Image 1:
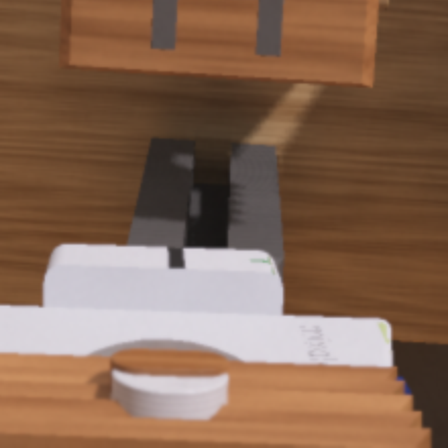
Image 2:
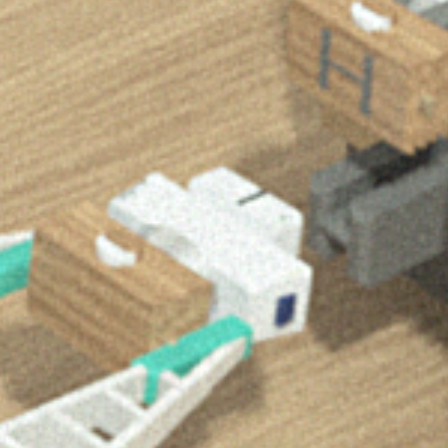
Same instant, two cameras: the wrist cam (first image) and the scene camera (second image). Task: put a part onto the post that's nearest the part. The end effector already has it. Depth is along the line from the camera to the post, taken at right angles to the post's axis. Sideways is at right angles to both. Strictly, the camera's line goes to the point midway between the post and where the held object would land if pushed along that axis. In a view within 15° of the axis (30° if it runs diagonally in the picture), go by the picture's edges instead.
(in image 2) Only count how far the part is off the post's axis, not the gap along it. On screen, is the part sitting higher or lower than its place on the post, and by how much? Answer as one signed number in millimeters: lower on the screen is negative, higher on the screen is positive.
+7 mm
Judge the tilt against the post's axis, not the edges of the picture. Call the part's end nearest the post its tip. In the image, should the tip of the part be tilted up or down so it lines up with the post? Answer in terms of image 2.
up
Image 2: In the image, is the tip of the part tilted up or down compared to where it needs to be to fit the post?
down
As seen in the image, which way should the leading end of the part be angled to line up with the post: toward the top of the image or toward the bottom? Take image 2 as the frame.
top
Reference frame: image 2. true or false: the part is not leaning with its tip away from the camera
false
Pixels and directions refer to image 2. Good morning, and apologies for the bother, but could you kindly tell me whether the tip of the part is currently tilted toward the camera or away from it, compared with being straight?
Away
